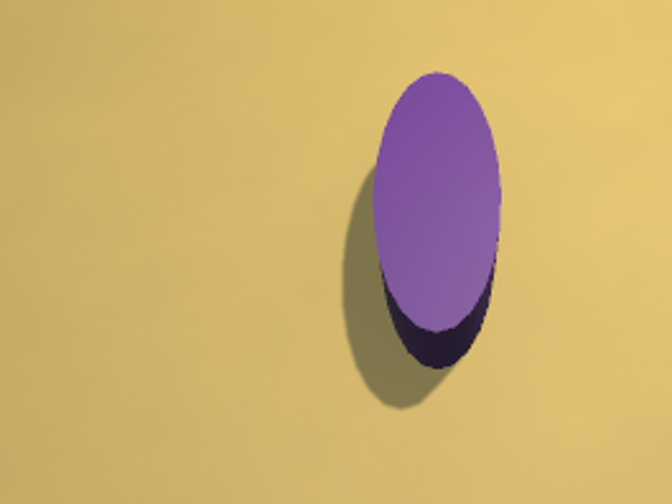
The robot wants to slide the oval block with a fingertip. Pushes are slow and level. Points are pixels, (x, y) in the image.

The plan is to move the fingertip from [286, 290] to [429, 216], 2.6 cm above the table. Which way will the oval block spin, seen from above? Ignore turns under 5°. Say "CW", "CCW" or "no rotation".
no rotation
